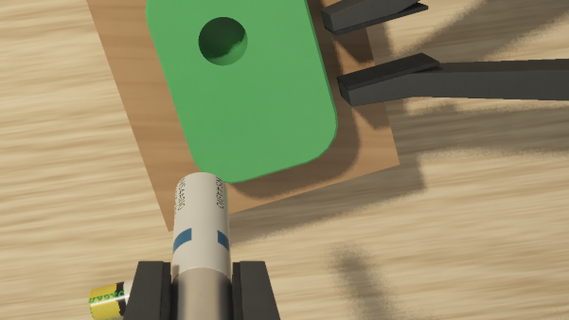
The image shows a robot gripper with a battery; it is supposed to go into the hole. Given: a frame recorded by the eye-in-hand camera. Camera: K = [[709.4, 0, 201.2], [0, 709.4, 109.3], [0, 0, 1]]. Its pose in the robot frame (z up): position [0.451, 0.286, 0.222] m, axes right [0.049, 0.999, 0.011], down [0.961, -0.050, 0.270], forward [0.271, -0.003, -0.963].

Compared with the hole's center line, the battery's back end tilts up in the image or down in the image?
Down

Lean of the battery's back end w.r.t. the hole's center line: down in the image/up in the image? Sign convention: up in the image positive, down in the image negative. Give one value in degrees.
-18

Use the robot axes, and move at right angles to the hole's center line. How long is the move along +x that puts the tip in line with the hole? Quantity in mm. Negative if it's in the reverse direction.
-23.4

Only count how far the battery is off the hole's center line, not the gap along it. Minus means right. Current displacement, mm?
5.7 mm

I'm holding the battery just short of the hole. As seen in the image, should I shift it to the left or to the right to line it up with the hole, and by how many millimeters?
To the right, 5.7 mm

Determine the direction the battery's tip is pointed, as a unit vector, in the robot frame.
[-0.30, 0.03, -0.95]

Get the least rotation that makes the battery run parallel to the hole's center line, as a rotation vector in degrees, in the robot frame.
[-1, -18, 0]

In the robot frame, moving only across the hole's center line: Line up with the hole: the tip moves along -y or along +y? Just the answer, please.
+y

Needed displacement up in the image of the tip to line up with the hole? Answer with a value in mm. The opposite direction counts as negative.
23.7

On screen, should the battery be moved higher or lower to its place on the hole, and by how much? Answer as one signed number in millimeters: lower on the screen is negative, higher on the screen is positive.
+23.7 mm

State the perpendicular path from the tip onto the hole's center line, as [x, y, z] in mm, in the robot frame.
[-23.4, 6.8, 0.0]

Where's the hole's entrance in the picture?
[223, 41]

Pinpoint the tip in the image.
[201, 191]

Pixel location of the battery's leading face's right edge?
[226, 191]

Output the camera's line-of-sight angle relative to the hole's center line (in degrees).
10°

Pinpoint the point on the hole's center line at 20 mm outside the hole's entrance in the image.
[226, 57]

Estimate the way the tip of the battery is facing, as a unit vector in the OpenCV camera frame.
[0.00, -0.55, 0.84]

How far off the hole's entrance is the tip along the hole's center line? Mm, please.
Can't tell exactly when looking along the axis: roughly 25 to 43 mm. A look from the side would help.

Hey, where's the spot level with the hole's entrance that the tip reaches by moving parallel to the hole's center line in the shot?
[199, 133]

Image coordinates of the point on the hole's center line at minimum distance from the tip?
[231, 77]
